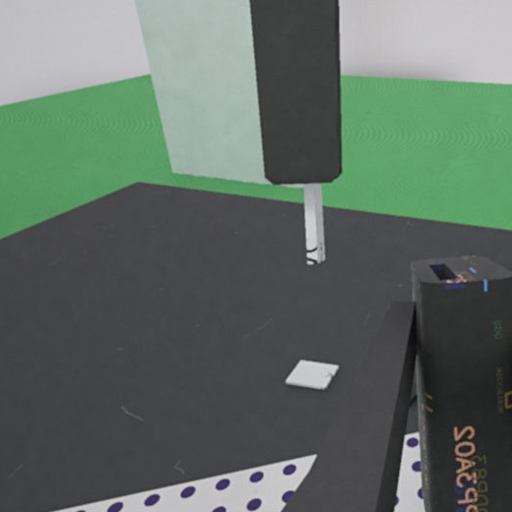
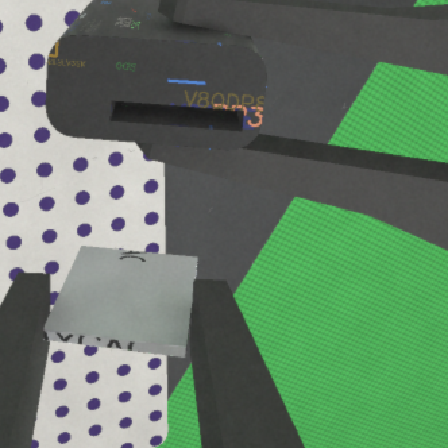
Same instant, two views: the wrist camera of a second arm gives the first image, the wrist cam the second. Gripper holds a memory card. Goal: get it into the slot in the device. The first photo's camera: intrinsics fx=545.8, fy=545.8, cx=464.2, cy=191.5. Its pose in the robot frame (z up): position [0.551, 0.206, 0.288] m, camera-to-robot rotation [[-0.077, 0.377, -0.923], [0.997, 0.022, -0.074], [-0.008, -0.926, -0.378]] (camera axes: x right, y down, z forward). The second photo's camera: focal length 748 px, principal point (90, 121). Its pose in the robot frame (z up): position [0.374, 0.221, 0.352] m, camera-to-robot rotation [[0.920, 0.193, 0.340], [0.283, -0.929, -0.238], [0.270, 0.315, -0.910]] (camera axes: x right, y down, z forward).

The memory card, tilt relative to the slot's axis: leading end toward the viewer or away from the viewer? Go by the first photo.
toward

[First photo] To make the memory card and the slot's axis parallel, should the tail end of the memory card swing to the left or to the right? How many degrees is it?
right, 1 degree

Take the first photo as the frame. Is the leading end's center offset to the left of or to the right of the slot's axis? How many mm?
left, 29.3 mm

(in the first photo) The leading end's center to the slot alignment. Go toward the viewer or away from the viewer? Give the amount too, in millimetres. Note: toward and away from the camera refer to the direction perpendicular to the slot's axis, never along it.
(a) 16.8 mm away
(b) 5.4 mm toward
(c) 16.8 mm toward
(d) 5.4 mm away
b

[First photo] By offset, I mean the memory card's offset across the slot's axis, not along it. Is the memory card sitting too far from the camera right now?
Yes

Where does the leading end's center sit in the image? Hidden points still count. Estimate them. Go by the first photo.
(317, 262)

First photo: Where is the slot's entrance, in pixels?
(442, 271)

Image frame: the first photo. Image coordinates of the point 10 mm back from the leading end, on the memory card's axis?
(315, 220)

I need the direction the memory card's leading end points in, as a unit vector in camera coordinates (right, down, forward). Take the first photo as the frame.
[0.07, 0.99, -0.08]

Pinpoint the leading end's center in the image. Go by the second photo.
(138, 255)

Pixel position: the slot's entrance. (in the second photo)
(176, 115)

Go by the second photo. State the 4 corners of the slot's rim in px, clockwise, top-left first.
(111, 100), (244, 110), (242, 131), (110, 121)

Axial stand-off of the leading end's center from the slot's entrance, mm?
3.5 mm

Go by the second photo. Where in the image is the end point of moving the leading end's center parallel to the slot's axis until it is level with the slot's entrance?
(139, 247)

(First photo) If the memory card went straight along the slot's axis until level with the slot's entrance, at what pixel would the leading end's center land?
(317, 276)
